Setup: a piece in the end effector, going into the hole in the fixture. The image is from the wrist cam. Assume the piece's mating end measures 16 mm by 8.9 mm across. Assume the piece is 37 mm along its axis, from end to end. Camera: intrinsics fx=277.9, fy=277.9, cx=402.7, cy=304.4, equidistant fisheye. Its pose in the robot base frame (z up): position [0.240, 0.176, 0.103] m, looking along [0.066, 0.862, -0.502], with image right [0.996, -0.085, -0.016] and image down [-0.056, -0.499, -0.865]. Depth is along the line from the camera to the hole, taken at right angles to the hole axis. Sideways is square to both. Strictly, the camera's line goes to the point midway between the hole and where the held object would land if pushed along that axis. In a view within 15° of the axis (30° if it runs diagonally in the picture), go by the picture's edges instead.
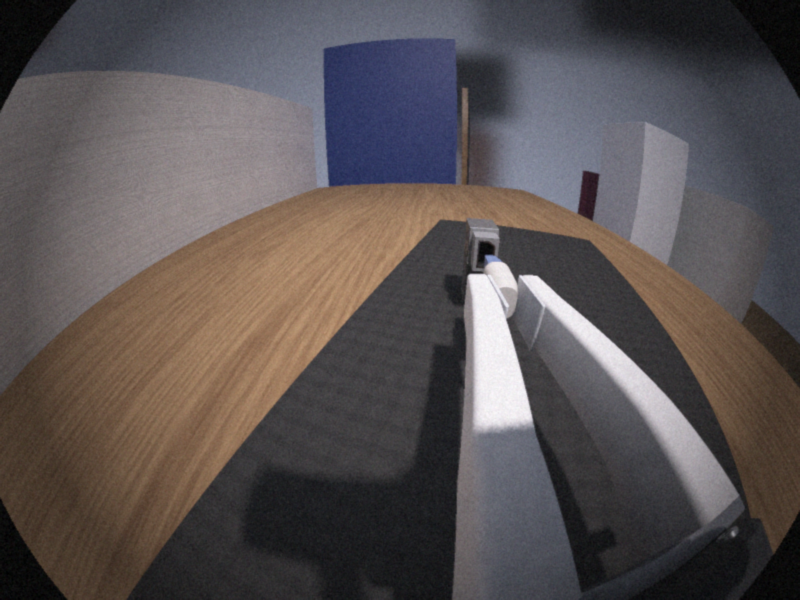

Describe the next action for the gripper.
It's lined up and straight, so guide it straight in.
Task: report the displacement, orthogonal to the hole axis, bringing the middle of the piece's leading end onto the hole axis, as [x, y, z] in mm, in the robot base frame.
[0.0, 0.0, 0.0]
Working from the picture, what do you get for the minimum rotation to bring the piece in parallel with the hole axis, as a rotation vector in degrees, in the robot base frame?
[0, 0, 0]
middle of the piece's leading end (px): [491, 269]
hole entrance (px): [485, 254]
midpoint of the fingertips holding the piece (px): [501, 296]
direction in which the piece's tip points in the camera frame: [0.13, -0.50, 0.86]
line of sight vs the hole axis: 21°
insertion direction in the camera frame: [0.14, -0.50, 0.86]
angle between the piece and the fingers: 6°
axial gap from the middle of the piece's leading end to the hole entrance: 23.3 mm
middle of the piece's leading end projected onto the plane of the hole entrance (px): [485, 254]
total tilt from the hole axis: 0°
